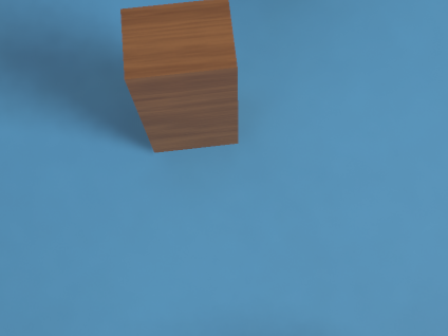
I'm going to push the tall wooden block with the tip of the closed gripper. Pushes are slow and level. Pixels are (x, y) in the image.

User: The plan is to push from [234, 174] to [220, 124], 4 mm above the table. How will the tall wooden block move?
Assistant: It slides, and turns counterclockwise by about 15° (seen from above).
